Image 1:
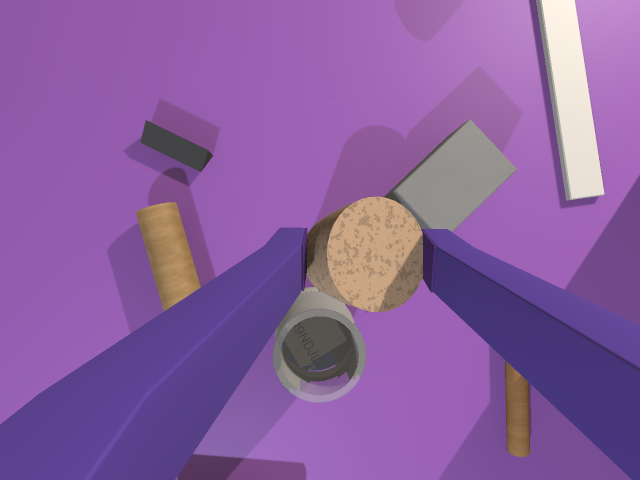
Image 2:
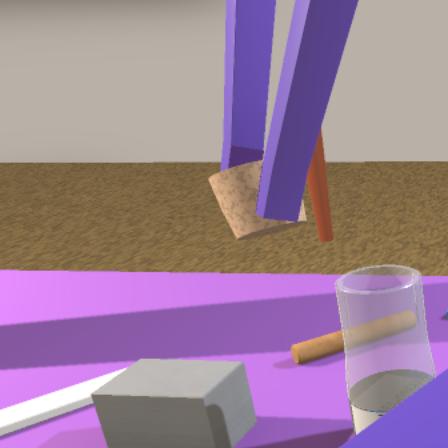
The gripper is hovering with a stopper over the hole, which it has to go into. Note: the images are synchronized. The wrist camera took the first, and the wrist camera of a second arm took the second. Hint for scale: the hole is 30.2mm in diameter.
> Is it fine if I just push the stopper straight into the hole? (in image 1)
No. Tilt the stopper's back end 22 degrees left, pivoting on its leading end. Shift the stopper 5.4 mm left and 38.7 mm down in the image. Then guide it straight in.
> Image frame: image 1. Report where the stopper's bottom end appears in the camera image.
[340, 255]
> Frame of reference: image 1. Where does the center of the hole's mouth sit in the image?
[319, 355]
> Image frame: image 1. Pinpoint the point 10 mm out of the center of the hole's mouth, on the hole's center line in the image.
[320, 362]
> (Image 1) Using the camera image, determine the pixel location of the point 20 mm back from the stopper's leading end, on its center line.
[371, 254]
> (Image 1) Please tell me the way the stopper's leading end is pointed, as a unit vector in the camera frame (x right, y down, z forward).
[-0.41, 0.05, 0.91]
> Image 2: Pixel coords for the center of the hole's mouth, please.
[378, 278]
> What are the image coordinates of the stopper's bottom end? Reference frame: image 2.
[272, 230]
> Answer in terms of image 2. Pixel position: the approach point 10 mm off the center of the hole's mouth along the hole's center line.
[375, 256]
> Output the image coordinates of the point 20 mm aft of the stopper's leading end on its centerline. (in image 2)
[255, 180]
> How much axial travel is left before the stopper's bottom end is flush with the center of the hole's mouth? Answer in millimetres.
28.3 mm
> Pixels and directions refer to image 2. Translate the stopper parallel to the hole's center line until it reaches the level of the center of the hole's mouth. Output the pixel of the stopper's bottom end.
[285, 297]
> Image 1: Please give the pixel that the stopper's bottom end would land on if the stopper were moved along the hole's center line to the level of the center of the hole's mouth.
[333, 255]
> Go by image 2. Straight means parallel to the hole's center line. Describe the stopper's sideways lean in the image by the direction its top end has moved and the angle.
Left, 9°
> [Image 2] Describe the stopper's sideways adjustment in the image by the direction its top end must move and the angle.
Right, 9°
